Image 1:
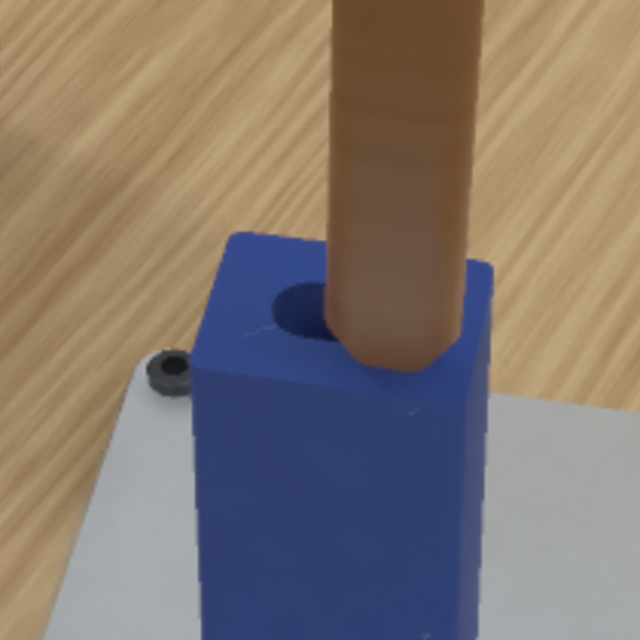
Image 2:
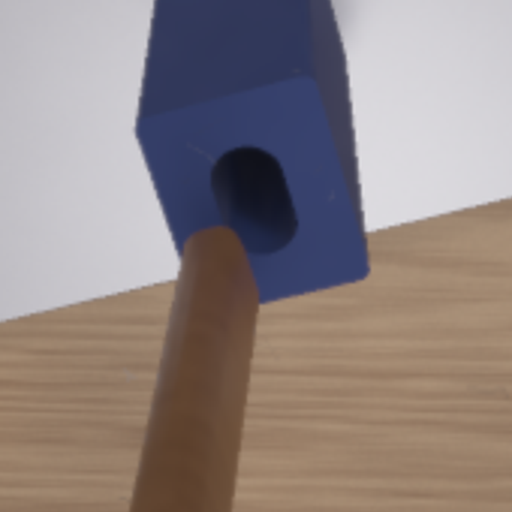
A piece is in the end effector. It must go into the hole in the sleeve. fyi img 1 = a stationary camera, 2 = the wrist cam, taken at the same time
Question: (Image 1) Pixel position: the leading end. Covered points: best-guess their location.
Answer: [391, 352]
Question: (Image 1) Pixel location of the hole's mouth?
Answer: [343, 313]
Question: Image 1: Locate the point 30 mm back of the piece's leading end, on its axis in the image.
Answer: [403, 91]
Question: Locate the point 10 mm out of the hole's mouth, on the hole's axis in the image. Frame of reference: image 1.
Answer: [343, 225]
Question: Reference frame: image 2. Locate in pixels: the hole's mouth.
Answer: [254, 201]
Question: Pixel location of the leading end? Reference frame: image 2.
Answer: [225, 254]
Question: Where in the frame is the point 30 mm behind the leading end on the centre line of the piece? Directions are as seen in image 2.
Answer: [193, 442]
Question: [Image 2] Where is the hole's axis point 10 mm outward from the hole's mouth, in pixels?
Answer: [253, 250]
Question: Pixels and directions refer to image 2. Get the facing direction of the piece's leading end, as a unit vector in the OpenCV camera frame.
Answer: [0.14, -0.54, 0.83]
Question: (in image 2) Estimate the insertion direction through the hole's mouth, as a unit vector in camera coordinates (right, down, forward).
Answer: [0.07, -0.50, 0.86]
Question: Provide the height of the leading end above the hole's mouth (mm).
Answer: 0.4 mm
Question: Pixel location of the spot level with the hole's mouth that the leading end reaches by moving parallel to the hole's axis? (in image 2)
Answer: [225, 252]
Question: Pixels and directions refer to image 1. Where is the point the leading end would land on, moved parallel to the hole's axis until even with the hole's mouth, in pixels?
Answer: [391, 355]
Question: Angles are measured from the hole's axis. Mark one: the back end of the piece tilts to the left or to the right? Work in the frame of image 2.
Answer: left
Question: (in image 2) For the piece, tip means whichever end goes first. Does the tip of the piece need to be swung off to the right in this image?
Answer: No.
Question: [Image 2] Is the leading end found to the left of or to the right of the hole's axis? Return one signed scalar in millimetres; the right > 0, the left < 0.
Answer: -2.8
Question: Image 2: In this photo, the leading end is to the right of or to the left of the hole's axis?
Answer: left
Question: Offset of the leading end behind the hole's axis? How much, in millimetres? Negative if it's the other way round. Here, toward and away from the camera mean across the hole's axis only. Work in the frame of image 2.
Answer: 5.9
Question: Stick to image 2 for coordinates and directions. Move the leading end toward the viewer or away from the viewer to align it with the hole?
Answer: toward
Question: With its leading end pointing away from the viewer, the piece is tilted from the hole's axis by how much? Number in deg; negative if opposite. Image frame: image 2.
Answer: -3
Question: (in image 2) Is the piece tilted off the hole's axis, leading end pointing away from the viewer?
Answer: no
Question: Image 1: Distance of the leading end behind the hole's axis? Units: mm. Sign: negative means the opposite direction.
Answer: -5.1
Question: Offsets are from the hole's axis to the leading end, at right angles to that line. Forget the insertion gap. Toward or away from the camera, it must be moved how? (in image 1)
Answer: Away from the camera
